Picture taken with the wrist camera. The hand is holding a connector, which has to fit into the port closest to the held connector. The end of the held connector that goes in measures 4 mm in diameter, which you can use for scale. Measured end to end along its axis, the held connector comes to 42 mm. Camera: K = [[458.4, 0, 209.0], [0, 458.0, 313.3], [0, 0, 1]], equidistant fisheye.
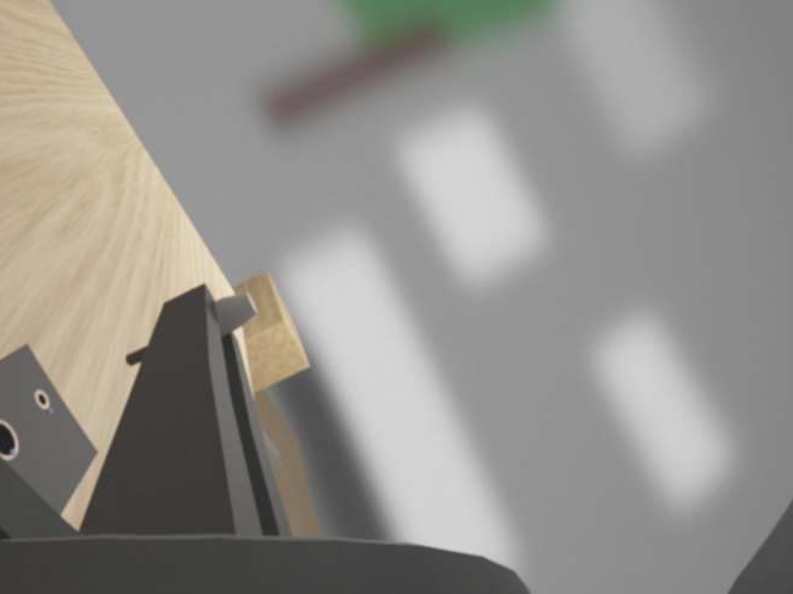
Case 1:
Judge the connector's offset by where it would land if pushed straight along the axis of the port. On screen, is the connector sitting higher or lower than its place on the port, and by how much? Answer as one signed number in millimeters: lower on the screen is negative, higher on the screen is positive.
-1.7 mm

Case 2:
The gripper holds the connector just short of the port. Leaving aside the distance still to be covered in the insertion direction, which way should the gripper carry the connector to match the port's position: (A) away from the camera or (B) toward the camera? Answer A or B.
A

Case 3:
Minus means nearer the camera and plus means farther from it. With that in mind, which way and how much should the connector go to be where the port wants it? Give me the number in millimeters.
+3.3 mm

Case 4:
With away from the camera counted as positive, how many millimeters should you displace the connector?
3.3 mm

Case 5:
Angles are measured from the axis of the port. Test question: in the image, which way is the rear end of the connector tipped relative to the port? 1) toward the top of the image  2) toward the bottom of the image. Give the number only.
2

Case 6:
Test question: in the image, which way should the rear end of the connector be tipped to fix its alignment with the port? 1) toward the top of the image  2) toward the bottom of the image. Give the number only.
1
